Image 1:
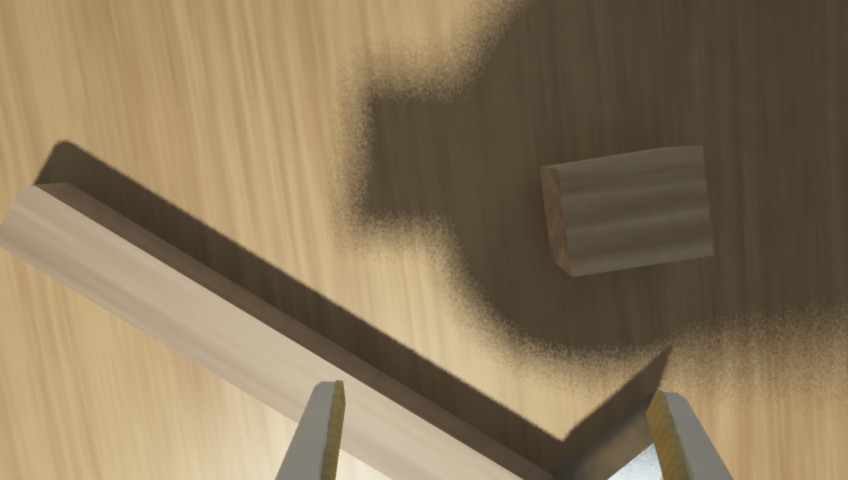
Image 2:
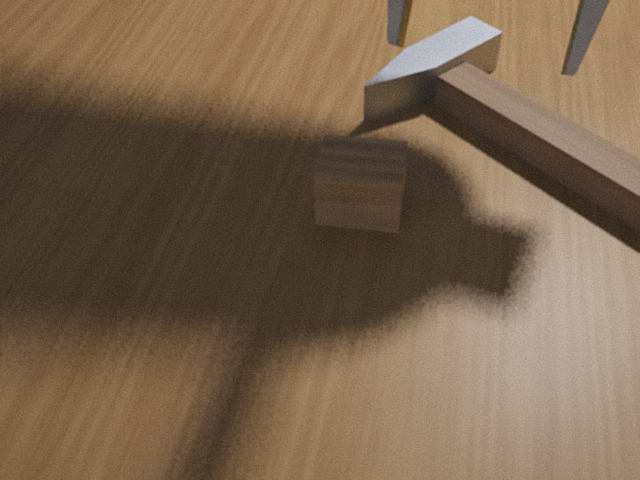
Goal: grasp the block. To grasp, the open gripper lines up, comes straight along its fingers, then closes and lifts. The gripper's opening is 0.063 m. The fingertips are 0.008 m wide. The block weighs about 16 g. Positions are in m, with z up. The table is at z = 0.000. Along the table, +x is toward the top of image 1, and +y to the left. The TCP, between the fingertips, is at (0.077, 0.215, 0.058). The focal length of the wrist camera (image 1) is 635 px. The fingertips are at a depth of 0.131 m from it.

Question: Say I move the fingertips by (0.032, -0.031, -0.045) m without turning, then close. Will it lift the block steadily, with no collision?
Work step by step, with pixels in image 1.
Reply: Open fingertips: (478, 218) and (712, 226)
Their height above the table: 0.014 m
Way in: clear.
The fingers overlap it by 0.018 m from their tips.
Width at the pads: 0.036 m
Once gripped, the pads press on it head-on.
Weight: about 16 g
Center of mass: (620, 207)
The pads can hold that.
Answer: Yes

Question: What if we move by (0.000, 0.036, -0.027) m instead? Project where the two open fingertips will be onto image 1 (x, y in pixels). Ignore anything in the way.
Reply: (214, 351) and (468, 359)

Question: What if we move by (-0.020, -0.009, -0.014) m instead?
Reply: (393, 452) and (665, 461)

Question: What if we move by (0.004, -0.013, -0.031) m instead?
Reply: (412, 331) and (661, 339)

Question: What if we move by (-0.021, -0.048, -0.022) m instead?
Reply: (552, 443) and (811, 451)

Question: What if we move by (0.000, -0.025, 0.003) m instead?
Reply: (466, 397) and (781, 407)

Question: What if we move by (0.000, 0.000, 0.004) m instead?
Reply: (342, 398) and (657, 408)

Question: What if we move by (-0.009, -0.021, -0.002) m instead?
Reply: (447, 429) and (746, 438)
